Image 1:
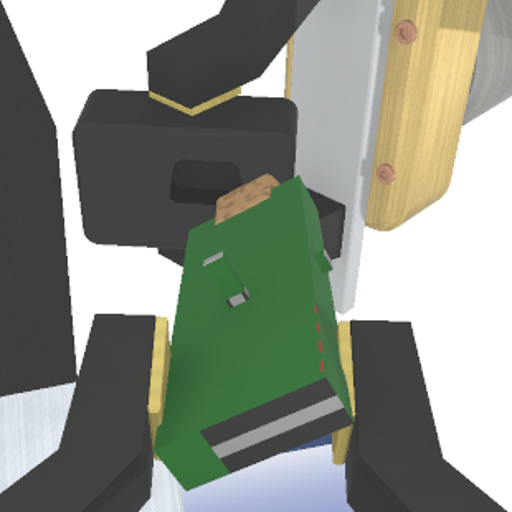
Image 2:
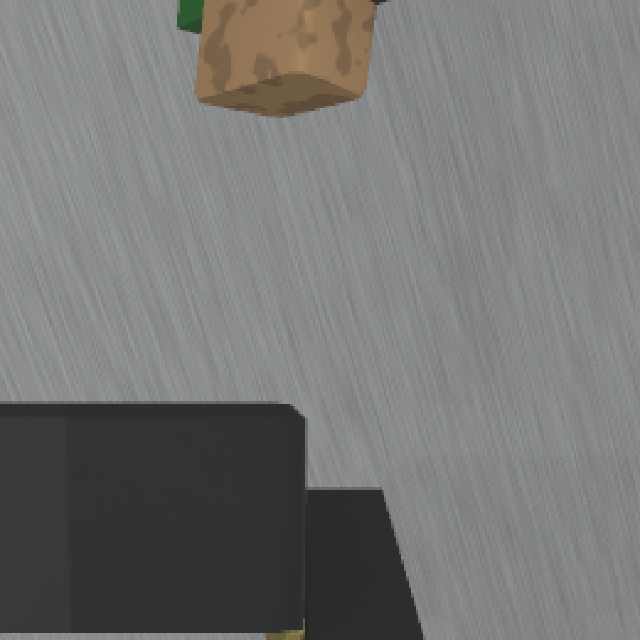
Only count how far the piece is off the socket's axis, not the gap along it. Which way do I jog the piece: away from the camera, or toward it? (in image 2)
away
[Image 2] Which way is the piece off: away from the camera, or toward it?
toward
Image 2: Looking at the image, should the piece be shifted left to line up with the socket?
Yes
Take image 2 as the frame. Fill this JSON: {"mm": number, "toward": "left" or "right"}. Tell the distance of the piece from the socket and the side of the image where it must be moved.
{"mm": 10, "toward": "left"}
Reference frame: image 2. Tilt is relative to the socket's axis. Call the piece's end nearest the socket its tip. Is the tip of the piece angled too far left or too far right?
Too far left
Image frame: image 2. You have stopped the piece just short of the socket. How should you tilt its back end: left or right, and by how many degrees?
Left, 6°
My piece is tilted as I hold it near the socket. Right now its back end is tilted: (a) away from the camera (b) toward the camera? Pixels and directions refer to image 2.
b
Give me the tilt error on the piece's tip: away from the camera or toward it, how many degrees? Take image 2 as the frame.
Away from the camera, 3°
